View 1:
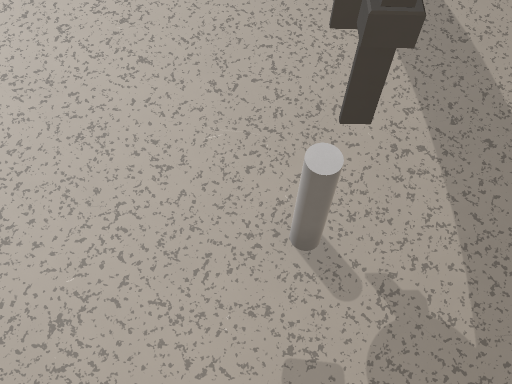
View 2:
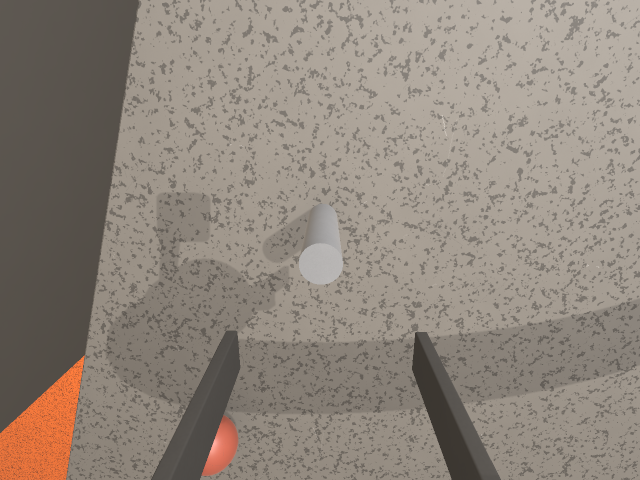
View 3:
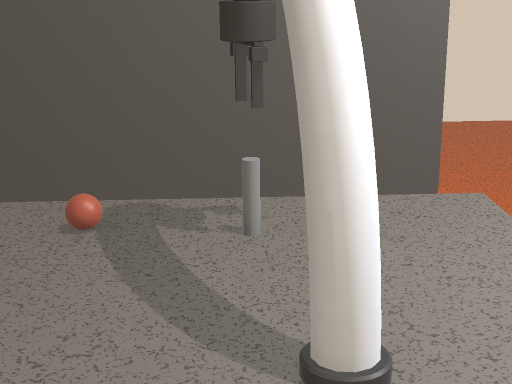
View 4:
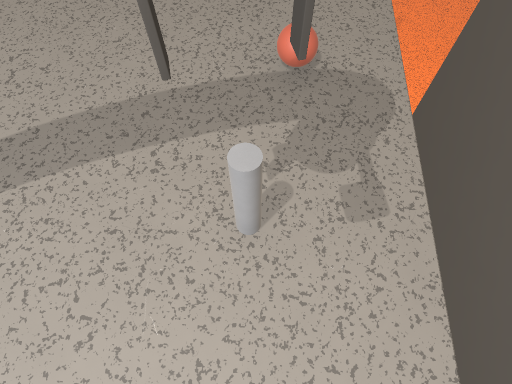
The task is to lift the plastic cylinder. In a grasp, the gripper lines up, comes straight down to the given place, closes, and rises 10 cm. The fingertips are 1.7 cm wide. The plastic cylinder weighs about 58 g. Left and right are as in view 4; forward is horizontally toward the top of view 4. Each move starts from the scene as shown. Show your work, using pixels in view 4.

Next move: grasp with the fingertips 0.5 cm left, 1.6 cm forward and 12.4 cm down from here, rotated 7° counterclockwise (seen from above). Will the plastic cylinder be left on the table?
Open fingertips: (201, 179) and (271, 158)
Their height above the table: 7.6 cm
Way in: clear.
The fingers overlap it by 4.2 cm from their tips.
They only catch its edge, so the first finger pushes it aside.
Answer: Yes

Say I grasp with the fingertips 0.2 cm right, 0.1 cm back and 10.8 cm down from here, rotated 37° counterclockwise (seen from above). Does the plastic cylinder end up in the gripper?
Open fingertips: (216, 202) and (269, 151)
Their height above the table: 9.1 cm
Way in: clear.
The fingers overlap it by 2.7 cm from their tips.
Width at the pads: 2.5 cm
Once gripped, the pads press on it head-on.
Weight: about 58 g
Center of mass: (247, 195), 0.2 cm horizontally from the middle of where it's gripped
The pads can hold that.
Answer: Yes.

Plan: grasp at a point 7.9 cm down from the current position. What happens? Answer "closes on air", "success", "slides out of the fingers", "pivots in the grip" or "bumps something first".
Open fingertips: (195, 160) and (283, 144)
Their height above the table: 12.0 cm
Way in: clear.
Between the pads: nothing. They close 0.3 cm short of it.
Answer: closes on air

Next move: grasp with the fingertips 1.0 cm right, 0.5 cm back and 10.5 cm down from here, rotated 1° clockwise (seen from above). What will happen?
Open fingertips: (213, 184) and (293, 170)
Their height above the table: 9.4 cm
Way in: clear.
The fingers overlap it by 2.4 cm from their tips.
Width at the pads: 2.7 cm
Once gripped, the pads press on it head-on.
Weight: about 58 g
Center of mass: (247, 195), 0.5 cm horizontally from the middle of where it's gripped
The pads can hold that.
Answer: It's held firmly, and lifts cleanly.

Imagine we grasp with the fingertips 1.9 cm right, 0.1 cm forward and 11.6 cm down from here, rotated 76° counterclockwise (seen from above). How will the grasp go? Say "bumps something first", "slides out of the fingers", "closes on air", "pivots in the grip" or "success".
Open fingertips: (264, 213) and (266, 147)
Their height above the table: 8.3 cm
Way in: clear.
The fingers overlap it by 3.5 cm from their tips.
They meet a corner or a slope.
That's too steep for friction to hold.
Answer: slides out of the fingers
